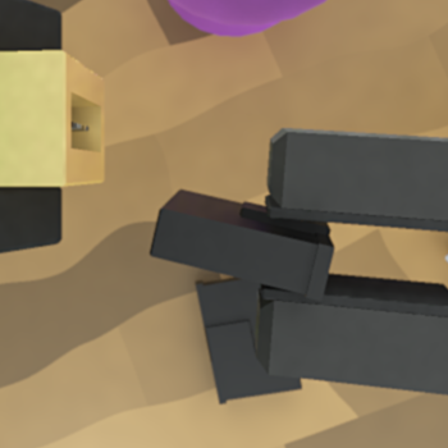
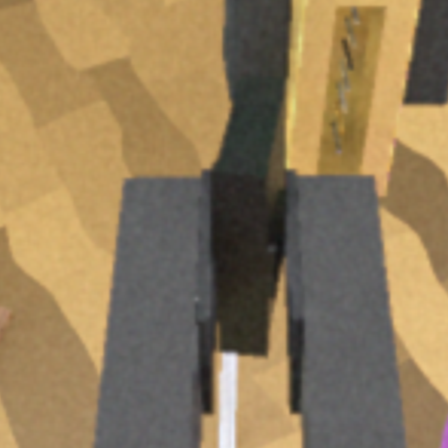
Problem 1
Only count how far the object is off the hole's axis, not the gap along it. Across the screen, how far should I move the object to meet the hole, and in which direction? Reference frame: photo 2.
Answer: 14.5 mm to the right
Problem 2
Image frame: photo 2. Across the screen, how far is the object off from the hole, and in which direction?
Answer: 14.5 mm to the left
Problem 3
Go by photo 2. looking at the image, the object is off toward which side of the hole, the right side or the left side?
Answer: the left side
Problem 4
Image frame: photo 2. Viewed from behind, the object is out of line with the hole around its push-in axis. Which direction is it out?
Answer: Counterclockwise
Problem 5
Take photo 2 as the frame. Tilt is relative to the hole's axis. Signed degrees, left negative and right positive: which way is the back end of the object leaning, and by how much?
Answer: -12°
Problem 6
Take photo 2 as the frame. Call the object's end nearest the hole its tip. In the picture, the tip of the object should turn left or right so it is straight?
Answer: left
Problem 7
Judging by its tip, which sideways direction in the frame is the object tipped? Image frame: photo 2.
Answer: Right
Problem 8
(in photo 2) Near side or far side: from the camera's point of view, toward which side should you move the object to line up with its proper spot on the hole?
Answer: Near side
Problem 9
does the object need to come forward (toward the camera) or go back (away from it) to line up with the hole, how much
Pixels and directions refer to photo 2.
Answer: forward, 1.3 mm
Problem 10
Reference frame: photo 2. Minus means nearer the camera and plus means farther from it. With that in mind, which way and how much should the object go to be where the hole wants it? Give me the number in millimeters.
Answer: -1.3 mm
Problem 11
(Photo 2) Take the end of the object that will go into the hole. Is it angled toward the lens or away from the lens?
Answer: Away from the lens
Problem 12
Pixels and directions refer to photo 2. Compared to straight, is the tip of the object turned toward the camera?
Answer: No
